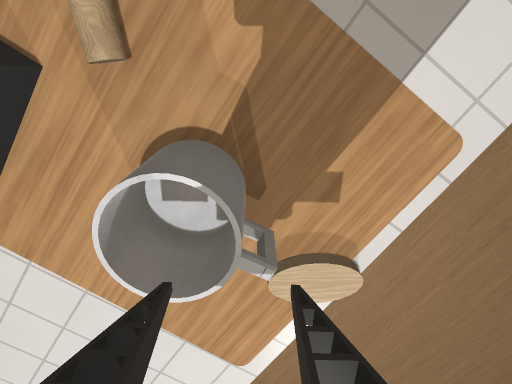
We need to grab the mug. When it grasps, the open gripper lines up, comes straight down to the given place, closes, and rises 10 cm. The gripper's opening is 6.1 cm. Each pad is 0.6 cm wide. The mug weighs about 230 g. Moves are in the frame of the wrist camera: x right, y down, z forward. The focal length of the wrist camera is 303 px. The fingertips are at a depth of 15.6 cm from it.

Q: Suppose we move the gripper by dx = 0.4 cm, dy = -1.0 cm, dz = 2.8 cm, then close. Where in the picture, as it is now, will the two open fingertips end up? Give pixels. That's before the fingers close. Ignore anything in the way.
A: [190, 255] and [291, 258]

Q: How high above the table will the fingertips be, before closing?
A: 7.9 cm

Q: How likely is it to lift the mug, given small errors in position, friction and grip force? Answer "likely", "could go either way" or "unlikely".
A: could go either way

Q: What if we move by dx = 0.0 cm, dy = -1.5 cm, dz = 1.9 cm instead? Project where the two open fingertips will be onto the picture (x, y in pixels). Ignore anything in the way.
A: [181, 249] and [286, 252]

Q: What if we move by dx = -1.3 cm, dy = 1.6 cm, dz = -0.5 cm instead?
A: [143, 321] and [266, 323]

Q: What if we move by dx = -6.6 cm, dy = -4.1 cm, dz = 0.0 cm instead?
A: [42, 207] and [161, 210]
